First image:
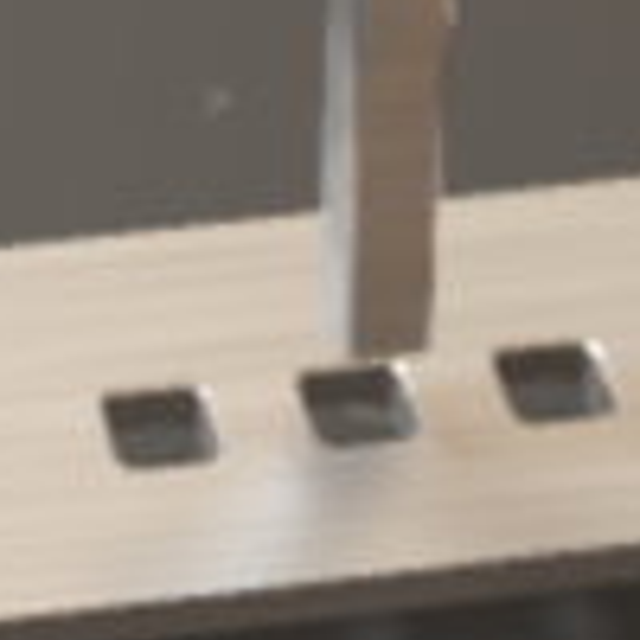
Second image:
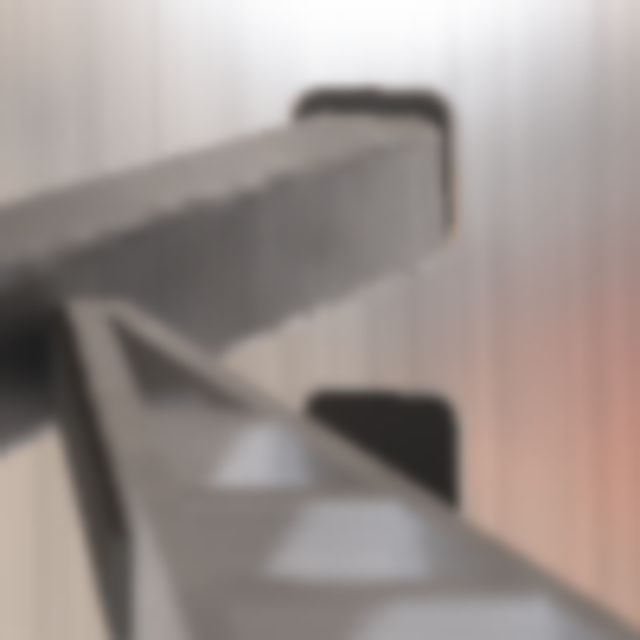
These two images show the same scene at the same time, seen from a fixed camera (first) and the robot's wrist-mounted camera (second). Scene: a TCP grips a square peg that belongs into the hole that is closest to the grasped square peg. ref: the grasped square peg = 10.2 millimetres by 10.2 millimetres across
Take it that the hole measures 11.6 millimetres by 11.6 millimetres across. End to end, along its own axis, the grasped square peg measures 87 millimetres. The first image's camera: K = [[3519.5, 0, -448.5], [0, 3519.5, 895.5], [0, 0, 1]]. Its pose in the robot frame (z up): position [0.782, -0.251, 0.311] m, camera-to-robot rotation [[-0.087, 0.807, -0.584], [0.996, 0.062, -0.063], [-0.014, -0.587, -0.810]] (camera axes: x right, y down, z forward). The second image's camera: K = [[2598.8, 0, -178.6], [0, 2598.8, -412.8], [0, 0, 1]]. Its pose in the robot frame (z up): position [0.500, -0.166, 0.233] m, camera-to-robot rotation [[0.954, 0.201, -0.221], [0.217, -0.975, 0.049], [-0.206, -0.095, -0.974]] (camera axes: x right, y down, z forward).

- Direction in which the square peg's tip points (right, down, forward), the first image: [0.09, 0.84, 0.54]
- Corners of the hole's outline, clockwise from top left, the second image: x=293, y=90, x=449, y=92, x=454, y=249, x=296, y=245
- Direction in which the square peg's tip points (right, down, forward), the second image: [0.55, 0.06, 0.83]
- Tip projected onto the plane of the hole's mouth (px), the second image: x=374, y=171
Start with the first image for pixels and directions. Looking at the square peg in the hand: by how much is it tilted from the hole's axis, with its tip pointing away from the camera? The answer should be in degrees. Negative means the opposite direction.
-19.1
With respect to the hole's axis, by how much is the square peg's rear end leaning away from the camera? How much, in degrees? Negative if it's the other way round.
19.1
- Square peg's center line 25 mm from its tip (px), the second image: x=228, y=241
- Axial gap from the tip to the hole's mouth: 10.0 mm
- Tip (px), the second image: x=374, y=188
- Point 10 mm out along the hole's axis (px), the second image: x=373, y=186
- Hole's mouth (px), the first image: x=359, y=402
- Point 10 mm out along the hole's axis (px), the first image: x=375, y=337
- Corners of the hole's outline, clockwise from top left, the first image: x=294, y=370, x=395, y=359, x=425, y=434, x=322, y=446
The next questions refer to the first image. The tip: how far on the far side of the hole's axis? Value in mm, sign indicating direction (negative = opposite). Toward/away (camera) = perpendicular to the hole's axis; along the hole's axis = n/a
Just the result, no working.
-0.1
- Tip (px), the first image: x=374, y=338
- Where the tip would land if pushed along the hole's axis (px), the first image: x=358, y=403
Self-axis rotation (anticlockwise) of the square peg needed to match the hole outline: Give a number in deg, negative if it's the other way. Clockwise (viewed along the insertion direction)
0.5
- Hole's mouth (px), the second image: x=373, y=169
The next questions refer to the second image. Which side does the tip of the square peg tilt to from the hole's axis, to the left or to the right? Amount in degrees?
21.5 deg right
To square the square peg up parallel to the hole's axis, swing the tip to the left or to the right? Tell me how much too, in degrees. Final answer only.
21.5 deg left
